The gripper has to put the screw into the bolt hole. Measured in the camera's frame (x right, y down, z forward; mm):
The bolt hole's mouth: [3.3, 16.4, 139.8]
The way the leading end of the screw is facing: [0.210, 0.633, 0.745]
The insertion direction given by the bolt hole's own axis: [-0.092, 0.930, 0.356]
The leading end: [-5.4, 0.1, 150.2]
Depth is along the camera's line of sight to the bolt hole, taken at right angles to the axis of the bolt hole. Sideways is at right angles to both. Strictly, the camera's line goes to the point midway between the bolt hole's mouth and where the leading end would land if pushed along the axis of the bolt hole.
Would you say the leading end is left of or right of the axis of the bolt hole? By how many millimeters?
10 mm left
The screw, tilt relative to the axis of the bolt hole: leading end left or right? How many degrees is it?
15.8 deg right
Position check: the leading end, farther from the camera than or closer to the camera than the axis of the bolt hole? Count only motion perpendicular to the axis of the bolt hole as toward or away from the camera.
Farther
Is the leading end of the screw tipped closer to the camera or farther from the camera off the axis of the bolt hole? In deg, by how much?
29.8 deg farther
